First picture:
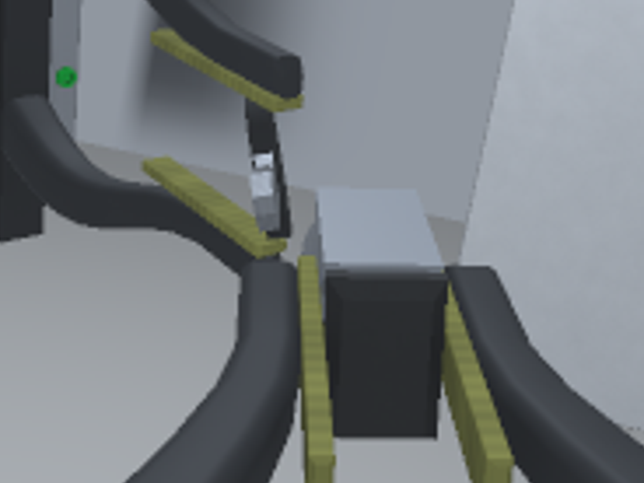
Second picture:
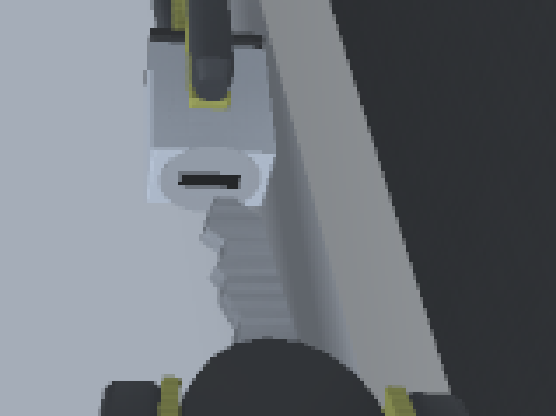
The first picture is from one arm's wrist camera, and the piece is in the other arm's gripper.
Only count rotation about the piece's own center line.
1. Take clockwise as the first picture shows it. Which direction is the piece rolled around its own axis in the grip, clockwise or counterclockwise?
counterclockwise
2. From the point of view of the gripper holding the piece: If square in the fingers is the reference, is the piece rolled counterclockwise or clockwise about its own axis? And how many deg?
clockwise, 16°
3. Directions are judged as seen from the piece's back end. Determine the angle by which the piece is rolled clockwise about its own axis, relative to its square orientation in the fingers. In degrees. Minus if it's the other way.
16
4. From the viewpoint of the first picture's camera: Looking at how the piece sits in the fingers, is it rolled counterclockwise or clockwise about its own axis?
counterclockwise
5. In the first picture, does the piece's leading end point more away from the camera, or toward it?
toward
